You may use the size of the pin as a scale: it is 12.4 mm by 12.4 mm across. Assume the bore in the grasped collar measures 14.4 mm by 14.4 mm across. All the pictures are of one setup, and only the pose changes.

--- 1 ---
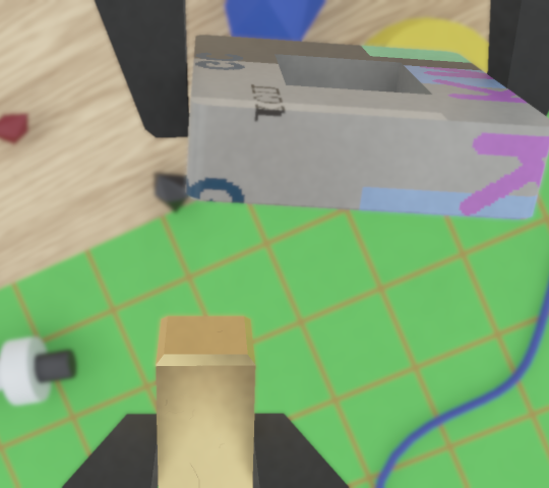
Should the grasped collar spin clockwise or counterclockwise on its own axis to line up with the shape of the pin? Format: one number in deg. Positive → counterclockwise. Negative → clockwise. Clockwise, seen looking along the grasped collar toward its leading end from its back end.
0
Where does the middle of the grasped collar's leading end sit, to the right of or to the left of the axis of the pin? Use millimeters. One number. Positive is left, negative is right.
-15
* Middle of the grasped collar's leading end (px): (336, 154)

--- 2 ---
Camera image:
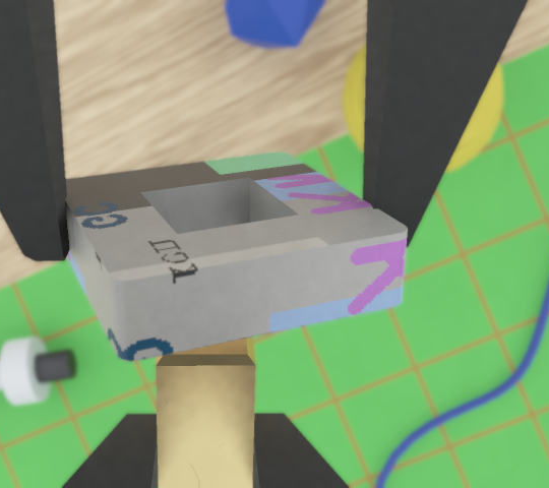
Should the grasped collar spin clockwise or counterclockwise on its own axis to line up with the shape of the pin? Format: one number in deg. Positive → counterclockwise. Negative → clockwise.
-20
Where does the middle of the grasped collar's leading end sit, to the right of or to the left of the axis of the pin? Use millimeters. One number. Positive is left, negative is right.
-1
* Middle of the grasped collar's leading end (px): (218, 272)

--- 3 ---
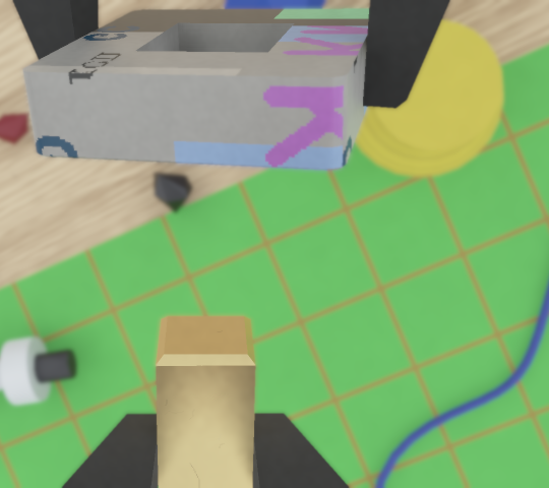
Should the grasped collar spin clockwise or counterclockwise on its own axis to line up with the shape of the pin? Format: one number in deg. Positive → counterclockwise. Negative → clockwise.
17
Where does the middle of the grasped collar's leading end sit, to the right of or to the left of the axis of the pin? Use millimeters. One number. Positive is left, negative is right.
-2
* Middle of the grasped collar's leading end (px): (223, 114)

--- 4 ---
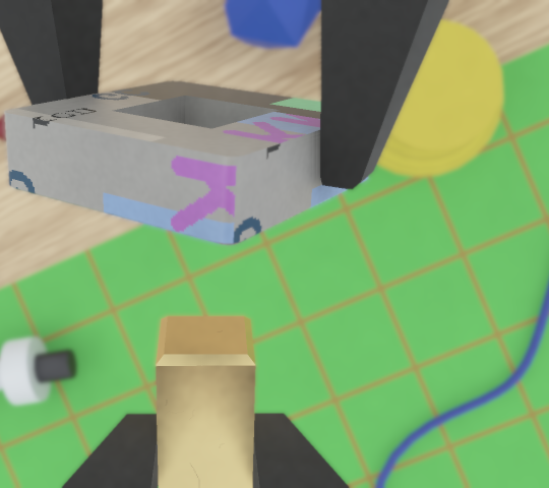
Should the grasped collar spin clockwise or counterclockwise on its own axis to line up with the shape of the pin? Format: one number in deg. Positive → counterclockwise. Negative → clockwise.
36
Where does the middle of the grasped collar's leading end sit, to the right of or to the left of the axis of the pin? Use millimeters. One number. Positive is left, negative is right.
1
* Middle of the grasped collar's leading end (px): (195, 182)
